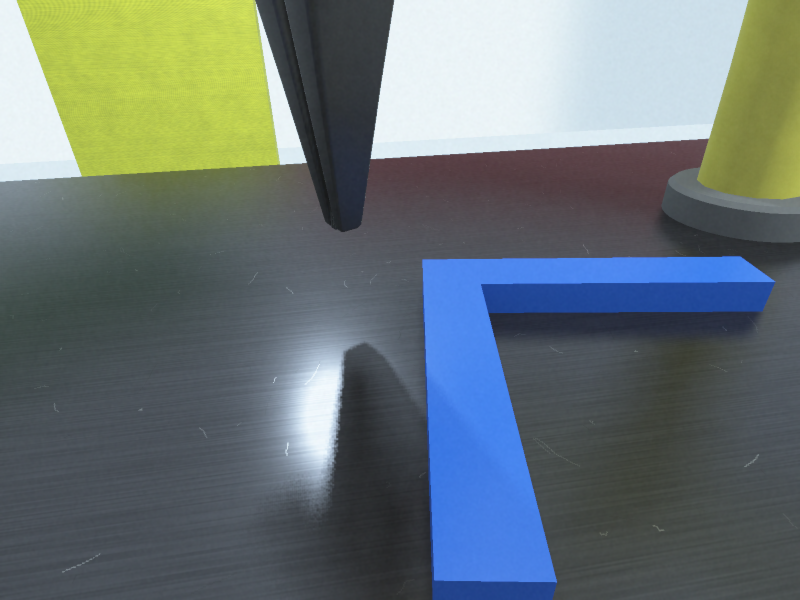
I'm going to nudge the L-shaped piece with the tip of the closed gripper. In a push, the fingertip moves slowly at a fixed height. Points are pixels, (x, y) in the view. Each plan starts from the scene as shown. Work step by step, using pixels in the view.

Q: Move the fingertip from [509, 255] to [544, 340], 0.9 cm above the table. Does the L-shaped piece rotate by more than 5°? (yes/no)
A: Center of mass: [540, 326]
Looking along the push, its line passes 0.1 cm right of the center of mass.
That leaves almost no lever to turn it.
Answer: no

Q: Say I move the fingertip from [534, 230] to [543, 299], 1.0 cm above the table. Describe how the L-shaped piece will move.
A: Center of mass: [540, 326]
Looking along the push, its line passes 0.2 cm left of the center of mass.
That leaves almost no lever to turn it.
Answer: It slides along with almost no turn.

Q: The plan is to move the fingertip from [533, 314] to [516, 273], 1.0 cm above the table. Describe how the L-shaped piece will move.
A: Center of mass: [540, 326]
Looking along the push, its line passes 0.2 cm left of the center of mass.
That leaves almost no lever to turn it.
Answer: It slides along with almost no turn.

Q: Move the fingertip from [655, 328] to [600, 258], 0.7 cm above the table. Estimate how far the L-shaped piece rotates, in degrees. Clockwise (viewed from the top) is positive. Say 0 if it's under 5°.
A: Center of mass: [540, 326]
Looking along the push, its line passes 4.5 cm right of the center of mass.
Pushing on the right turns it counterclockwise.
Answer: -24

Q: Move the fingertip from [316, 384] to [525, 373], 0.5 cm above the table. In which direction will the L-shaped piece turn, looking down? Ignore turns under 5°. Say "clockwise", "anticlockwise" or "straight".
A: Center of mass: [540, 326]
Looking along the push, its line passes 2.6 cm right of the center of mass.
Pushing on the right turns it counterclockwise.
Answer: anticlockwise
